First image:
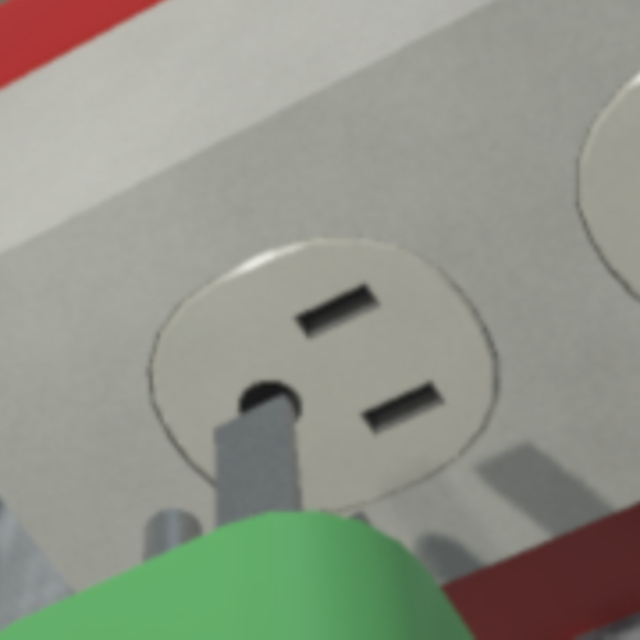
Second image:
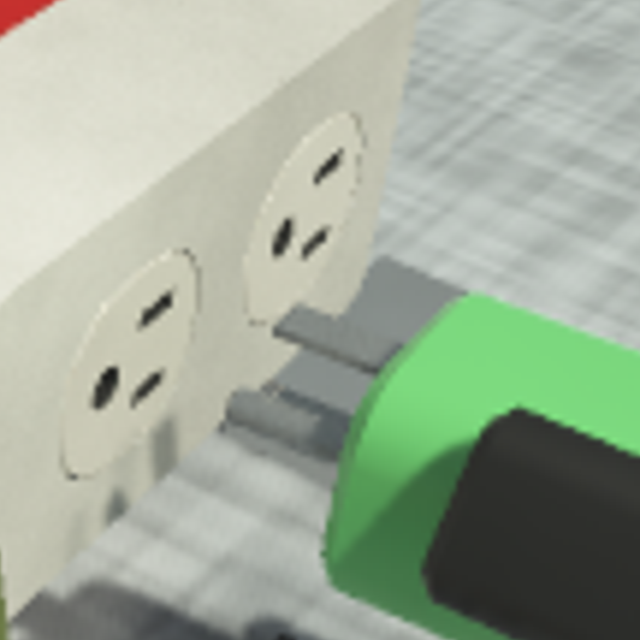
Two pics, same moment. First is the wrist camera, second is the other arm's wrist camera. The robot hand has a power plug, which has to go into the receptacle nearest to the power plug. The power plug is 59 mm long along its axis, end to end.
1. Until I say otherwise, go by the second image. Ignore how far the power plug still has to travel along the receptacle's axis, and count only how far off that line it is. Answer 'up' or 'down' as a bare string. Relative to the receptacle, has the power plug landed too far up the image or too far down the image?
up

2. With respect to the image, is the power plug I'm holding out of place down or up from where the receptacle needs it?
up

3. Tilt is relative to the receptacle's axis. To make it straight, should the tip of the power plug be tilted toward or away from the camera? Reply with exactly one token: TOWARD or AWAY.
AWAY

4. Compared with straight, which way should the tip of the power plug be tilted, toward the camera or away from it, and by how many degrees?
Away from the camera, 2°

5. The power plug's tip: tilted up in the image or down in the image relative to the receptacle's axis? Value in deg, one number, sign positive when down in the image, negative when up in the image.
1

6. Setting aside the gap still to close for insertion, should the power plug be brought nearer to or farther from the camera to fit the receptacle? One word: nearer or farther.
farther

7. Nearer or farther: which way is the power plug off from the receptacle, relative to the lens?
Nearer
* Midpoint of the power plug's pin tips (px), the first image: (237, 498)
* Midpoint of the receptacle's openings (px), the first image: (323, 382)
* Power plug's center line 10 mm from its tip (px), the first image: (240, 608)
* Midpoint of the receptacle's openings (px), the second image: (130, 366)
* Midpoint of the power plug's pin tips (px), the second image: (256, 380)
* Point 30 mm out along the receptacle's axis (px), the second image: (331, 457)
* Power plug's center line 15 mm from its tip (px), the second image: (366, 426)
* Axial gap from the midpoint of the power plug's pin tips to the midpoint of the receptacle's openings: 0.020 m
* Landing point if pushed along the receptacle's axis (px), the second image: (120, 321)
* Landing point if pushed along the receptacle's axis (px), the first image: (237, 326)
